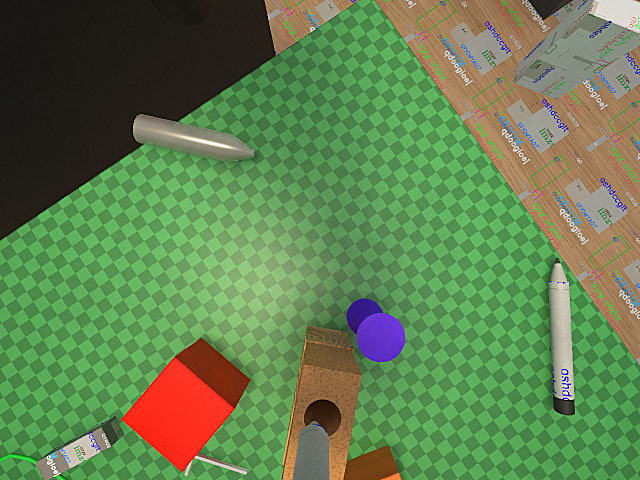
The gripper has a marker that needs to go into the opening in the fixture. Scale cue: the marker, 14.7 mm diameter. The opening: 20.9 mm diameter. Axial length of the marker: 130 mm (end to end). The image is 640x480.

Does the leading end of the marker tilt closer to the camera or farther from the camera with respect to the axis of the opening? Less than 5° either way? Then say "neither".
neither
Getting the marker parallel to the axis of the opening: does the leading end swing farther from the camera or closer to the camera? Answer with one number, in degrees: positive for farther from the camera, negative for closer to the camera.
-2
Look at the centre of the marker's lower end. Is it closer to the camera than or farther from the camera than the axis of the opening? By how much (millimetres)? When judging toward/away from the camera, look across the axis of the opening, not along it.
0 mm
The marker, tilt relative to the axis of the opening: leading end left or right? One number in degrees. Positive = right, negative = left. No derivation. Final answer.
1
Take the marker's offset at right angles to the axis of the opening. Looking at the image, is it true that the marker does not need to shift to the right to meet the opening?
No
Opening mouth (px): [322, 418]
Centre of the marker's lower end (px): [314, 420]
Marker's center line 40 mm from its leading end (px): [312, 462]
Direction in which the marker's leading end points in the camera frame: [0.01, 0.07, 1.00]
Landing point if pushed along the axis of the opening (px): [314, 418]
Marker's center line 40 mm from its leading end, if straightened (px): [314, 465]
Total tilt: 2°
